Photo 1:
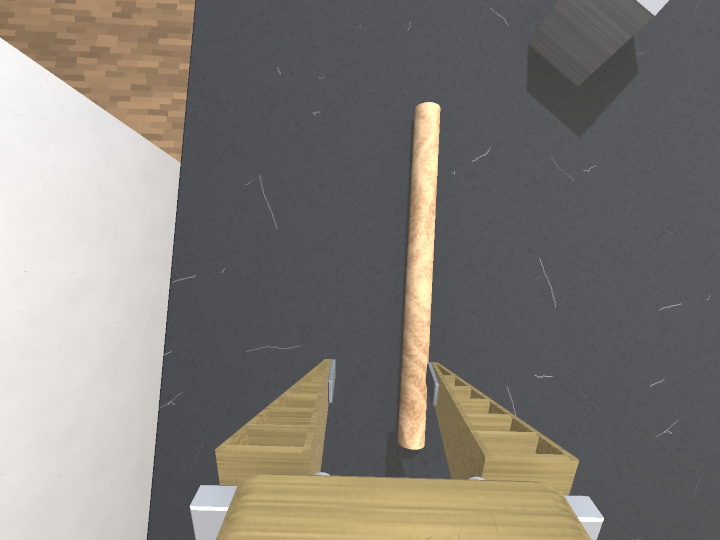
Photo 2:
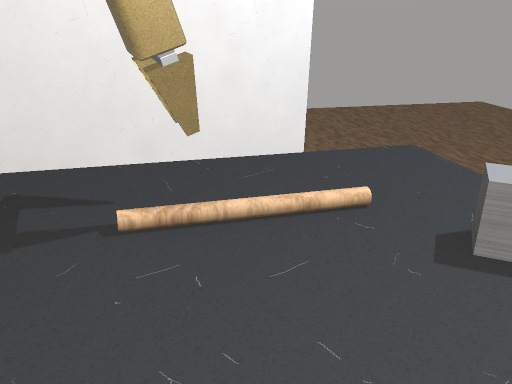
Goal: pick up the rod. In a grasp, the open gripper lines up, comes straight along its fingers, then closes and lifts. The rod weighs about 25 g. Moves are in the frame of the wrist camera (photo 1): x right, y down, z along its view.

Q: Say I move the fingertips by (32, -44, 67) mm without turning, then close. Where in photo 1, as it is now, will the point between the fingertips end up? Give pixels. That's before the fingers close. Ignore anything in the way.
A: (424, 267)

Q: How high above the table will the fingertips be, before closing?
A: 6 mm

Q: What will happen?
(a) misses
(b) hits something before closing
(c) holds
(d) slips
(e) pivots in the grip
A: c
